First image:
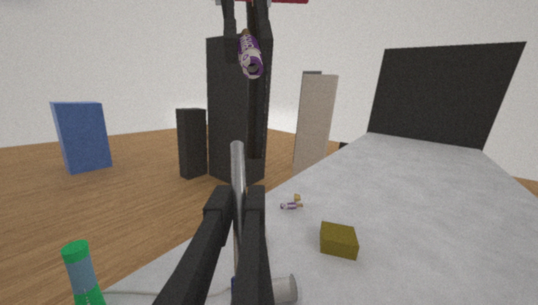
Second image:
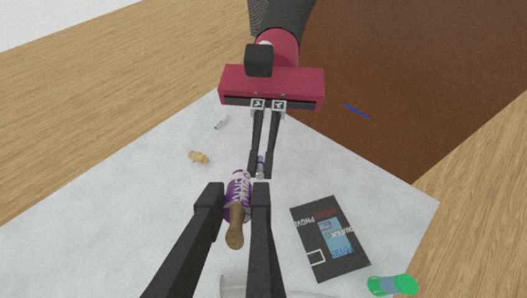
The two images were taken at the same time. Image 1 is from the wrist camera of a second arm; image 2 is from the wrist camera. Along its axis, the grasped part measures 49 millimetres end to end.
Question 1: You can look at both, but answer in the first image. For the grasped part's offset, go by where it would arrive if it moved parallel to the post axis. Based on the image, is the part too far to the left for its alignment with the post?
No
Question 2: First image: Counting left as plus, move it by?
11.9 mm
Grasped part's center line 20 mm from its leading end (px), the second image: (238, 196)
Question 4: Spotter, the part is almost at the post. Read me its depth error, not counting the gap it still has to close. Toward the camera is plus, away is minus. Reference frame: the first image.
+7.4 mm
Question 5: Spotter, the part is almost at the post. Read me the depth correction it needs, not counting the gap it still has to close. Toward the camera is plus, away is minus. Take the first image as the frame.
-7.4 mm
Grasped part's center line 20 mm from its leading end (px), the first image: (249, 54)
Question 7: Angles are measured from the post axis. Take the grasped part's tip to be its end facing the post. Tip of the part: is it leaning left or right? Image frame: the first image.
Right.
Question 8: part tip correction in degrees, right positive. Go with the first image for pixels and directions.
-3
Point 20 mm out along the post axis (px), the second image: (259, 181)
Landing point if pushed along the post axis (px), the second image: (246, 167)
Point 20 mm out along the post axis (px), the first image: (235, 111)
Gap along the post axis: 44.1 mm
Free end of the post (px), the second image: (259, 176)
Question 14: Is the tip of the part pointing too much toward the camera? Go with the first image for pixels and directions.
Yes
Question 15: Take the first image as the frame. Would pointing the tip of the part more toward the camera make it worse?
Yes
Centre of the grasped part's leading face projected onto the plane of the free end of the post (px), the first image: (258, 135)
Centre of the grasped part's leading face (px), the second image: (240, 177)
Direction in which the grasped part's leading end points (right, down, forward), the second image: [-0.04, -0.39, 0.92]
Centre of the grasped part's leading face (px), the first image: (253, 69)
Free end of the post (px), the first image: (236, 142)
